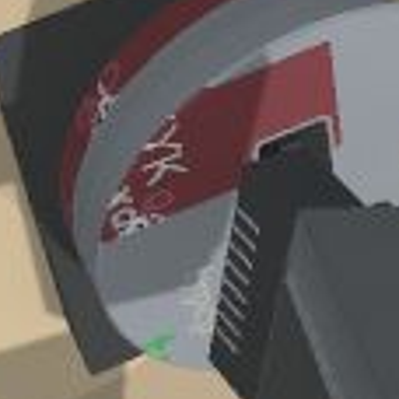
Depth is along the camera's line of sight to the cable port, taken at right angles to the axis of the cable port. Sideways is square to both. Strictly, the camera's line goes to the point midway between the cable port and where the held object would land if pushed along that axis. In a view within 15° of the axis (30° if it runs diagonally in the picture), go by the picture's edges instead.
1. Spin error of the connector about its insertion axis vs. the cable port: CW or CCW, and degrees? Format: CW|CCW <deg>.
CW 19.0

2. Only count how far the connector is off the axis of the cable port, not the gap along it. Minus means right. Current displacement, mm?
6 mm

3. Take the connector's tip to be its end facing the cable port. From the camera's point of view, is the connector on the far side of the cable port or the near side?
The near side

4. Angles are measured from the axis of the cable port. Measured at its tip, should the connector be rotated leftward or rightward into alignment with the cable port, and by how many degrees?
Rightward, 10.4°

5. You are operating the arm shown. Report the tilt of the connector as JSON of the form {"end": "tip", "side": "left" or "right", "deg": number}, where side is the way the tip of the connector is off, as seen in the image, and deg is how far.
{"end": "tip", "side": "left", "deg": 10.4}

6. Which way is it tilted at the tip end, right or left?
left
